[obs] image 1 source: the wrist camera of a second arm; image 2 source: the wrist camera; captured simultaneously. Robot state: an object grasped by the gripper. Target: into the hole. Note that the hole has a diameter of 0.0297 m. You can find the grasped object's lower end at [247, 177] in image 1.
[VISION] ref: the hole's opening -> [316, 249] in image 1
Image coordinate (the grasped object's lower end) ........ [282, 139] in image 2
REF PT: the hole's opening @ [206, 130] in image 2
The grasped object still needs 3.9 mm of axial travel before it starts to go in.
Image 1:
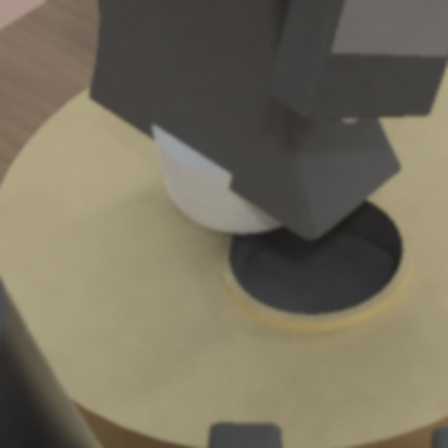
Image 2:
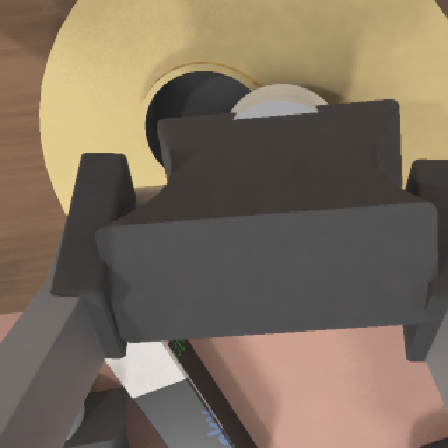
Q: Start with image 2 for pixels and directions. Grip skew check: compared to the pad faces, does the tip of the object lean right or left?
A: Right
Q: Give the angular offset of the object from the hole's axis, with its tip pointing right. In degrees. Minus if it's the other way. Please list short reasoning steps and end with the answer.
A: Tip at [282, 139]
50 mm back along its center line: [273, 245]
If it were straight, that would be at [279, 248]
The difference has a component of 6.7 px left
At about 5.78 px/mm, that's 6.7 / 5.78 = 1.2 mm
Its tail end leans asin(1.2 / 50) = 1° that way, so its tip points right
Answer: +1
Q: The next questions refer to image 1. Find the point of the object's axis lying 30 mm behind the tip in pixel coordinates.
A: [224, 24]
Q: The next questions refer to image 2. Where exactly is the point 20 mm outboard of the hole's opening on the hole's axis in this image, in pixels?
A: [196, 164]
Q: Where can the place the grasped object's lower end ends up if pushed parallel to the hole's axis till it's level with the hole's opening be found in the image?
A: [283, 133]
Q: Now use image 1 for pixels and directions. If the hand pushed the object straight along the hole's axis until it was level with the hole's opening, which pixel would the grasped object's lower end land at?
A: [250, 194]
